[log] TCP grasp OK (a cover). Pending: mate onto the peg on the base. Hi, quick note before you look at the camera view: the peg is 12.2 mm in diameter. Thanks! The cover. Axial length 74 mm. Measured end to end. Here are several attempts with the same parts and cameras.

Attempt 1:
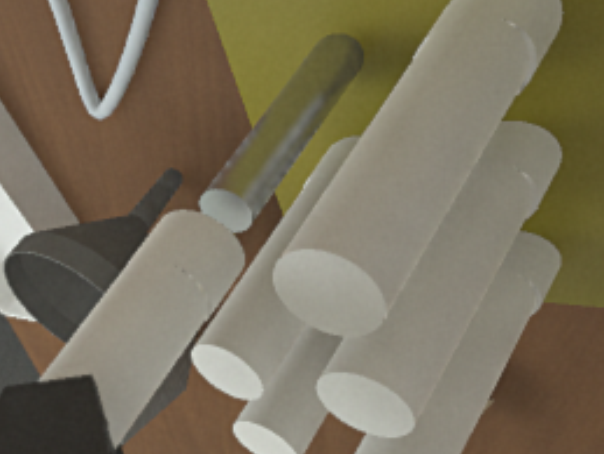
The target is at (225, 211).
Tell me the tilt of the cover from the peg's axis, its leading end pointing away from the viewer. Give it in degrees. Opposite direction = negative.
0

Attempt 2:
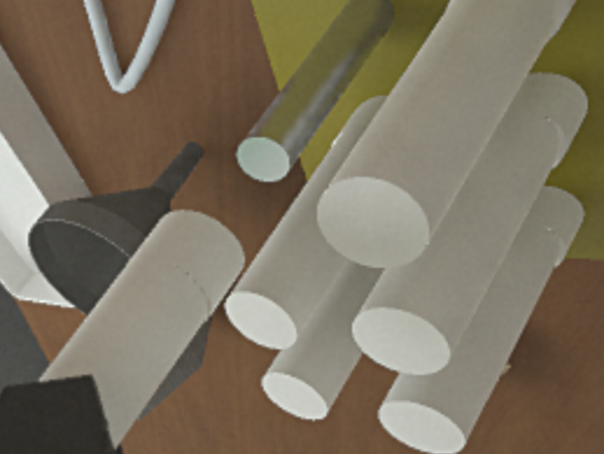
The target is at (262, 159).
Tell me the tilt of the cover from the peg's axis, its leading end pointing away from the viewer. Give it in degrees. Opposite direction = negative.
0
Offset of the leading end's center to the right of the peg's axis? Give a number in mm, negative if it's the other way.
0.0

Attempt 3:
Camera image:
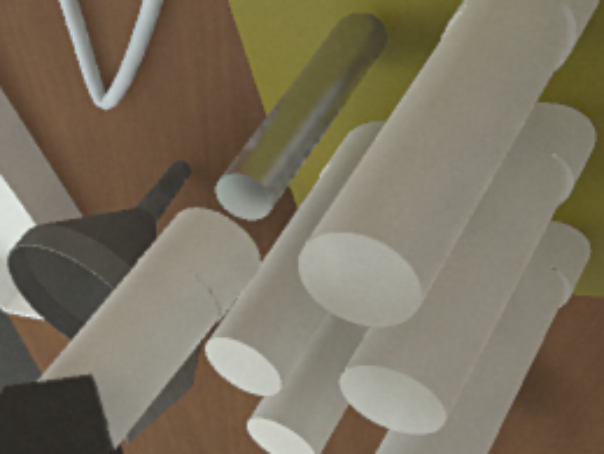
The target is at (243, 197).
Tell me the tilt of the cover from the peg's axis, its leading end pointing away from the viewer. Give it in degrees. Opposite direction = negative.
-4
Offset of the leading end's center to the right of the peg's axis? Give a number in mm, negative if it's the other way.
1.2

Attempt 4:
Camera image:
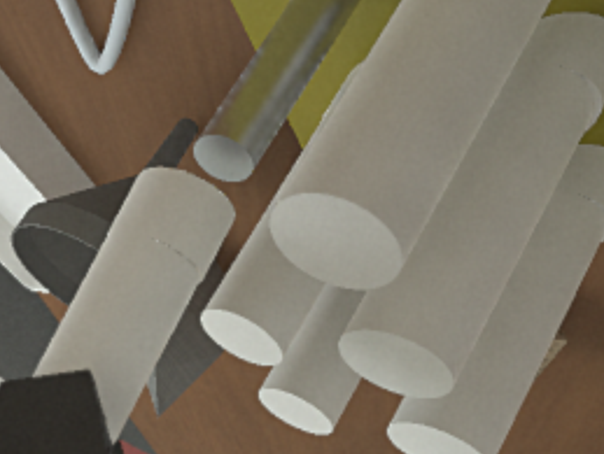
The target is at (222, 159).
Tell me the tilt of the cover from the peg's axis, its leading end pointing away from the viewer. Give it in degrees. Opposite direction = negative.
-8
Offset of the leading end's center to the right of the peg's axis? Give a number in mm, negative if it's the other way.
-1.9

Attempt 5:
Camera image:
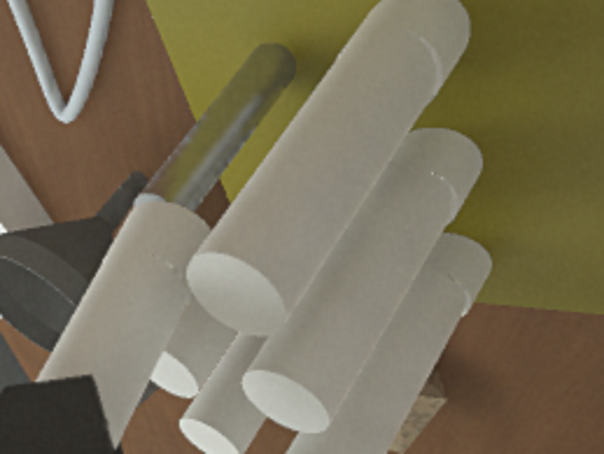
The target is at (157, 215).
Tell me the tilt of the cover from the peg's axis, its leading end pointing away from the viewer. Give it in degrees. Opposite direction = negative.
3
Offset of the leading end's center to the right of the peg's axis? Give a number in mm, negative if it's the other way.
4.9

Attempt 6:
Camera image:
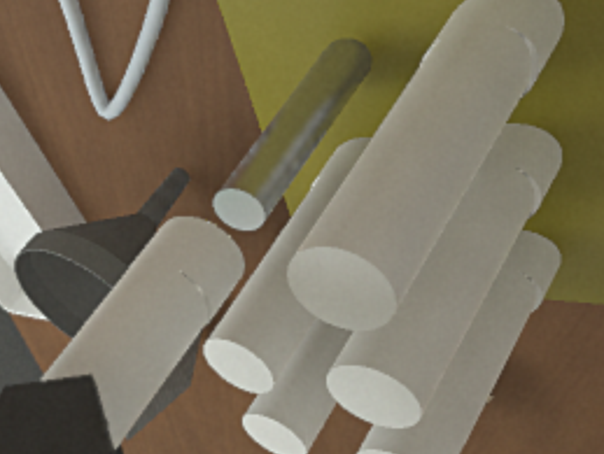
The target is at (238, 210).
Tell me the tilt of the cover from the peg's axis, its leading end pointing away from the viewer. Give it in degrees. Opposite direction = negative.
2
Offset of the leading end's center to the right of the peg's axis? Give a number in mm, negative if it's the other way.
-1.3

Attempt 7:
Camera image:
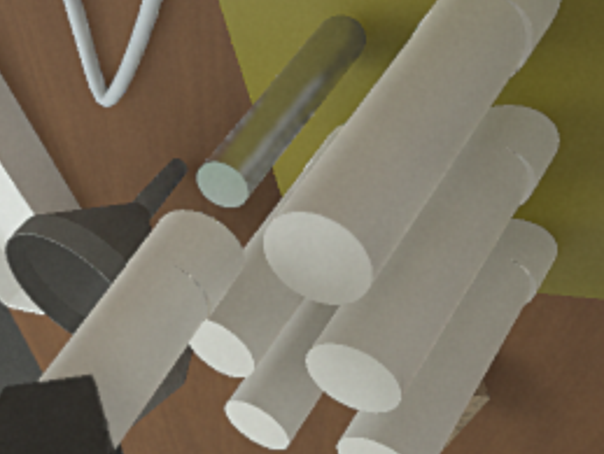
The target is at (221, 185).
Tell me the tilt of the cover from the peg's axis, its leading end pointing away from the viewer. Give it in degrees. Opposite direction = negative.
0
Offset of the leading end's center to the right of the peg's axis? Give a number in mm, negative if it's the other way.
4.5

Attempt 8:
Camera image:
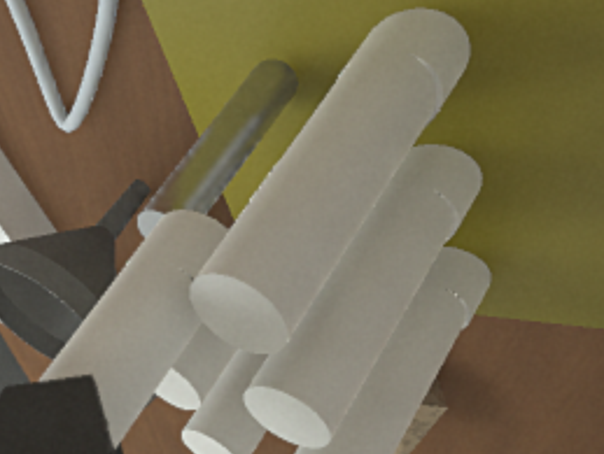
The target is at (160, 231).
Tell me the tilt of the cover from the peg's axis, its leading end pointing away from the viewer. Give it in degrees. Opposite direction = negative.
0
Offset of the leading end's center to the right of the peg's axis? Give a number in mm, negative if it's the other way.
8.8
